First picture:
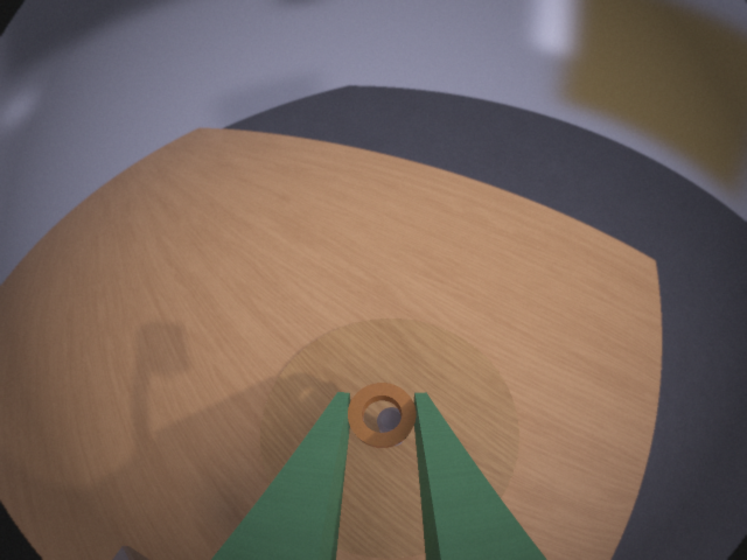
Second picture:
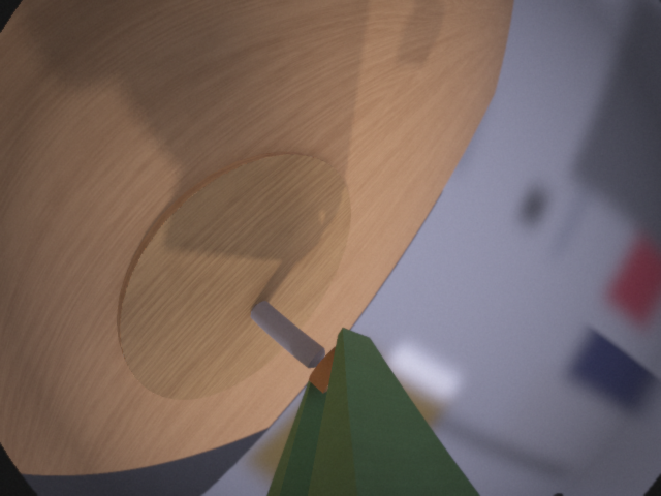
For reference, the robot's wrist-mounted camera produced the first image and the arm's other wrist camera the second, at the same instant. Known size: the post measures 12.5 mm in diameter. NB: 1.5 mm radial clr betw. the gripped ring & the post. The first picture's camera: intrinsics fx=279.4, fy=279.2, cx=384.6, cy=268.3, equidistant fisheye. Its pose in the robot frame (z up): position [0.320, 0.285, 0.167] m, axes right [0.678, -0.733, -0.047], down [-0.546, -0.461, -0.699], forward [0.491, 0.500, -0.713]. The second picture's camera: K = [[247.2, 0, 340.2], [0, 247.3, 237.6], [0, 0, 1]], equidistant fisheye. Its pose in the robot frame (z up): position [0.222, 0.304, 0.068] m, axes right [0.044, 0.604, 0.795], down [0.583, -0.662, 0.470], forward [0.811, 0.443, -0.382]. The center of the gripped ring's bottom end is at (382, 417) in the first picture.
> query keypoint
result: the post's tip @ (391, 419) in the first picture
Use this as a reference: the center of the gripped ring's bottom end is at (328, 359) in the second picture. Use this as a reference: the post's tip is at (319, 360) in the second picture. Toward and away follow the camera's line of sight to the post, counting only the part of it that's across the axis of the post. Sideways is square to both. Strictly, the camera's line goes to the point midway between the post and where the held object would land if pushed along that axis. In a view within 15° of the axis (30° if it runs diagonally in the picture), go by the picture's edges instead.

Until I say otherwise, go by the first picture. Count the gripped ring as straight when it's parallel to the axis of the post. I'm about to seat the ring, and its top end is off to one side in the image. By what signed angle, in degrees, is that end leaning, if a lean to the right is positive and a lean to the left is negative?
3°
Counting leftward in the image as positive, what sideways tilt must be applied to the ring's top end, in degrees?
3°
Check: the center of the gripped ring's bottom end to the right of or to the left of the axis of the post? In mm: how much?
3.8 mm left
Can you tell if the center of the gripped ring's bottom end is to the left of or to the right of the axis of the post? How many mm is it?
3.8 mm left
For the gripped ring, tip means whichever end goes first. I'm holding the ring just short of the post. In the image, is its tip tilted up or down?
Up
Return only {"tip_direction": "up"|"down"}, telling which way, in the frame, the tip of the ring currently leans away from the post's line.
{"tip_direction": "up"}
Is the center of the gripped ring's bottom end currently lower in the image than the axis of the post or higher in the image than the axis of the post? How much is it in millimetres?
0.0 mm
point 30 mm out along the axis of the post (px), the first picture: (388, 399)
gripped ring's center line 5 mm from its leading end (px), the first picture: (381, 415)
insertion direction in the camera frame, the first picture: [0.05, 0.70, 0.71]
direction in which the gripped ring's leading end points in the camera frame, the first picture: [0.00, 0.67, 0.75]
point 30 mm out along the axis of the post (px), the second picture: (372, 398)
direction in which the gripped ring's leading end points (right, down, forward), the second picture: [-0.75, -0.51, 0.41]
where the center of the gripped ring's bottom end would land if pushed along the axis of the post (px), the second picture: (322, 355)
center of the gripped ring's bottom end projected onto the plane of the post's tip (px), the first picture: (382, 419)
